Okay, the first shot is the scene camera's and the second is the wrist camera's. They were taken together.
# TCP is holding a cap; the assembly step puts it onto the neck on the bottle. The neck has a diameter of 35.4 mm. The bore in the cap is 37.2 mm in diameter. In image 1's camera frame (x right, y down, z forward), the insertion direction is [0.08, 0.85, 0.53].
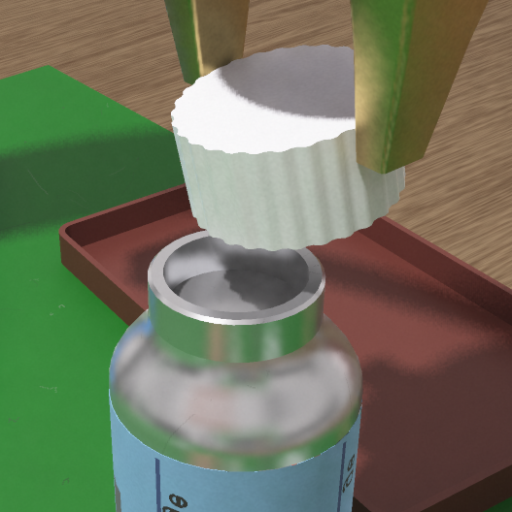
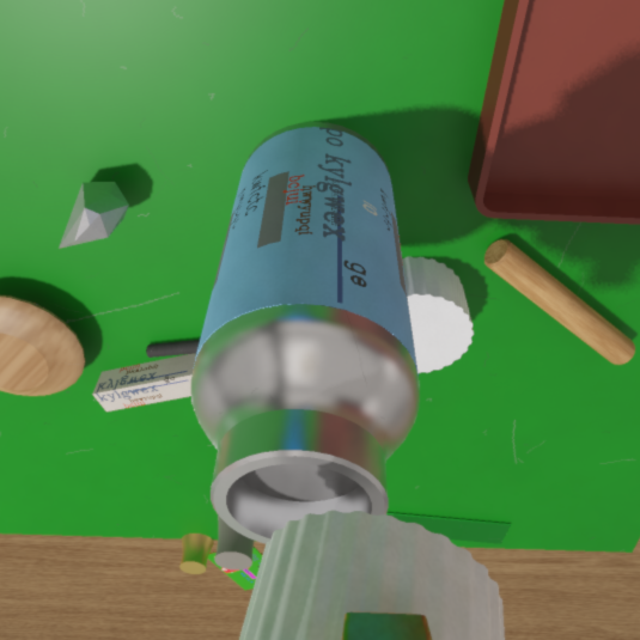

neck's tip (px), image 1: (235, 270)
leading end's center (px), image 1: (295, 188)
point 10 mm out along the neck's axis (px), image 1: (236, 228)
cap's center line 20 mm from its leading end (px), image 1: (280, 101)
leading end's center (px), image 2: (377, 585)
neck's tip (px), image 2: (298, 506)
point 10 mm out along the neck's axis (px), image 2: (295, 559)
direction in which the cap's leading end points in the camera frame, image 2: [0.23, -0.50, 0.84]
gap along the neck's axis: 14 mm
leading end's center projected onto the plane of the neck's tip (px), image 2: (373, 509)
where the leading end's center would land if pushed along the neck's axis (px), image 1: (292, 247)
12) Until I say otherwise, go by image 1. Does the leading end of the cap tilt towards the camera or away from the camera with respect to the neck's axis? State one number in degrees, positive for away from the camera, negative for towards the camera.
4
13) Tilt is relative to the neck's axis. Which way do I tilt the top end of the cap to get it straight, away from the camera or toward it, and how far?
Away from the camera, 4 degrees
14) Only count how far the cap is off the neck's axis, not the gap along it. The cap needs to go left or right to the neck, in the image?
Left
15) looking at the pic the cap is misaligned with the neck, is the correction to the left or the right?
to the left
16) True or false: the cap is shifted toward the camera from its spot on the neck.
False
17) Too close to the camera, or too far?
Too far.
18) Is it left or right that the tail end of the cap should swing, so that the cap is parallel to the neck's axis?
right
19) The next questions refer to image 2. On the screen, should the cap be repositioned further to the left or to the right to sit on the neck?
It should be repositioned further to the left.
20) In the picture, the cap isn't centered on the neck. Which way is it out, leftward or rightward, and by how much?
Rightward, 15 mm
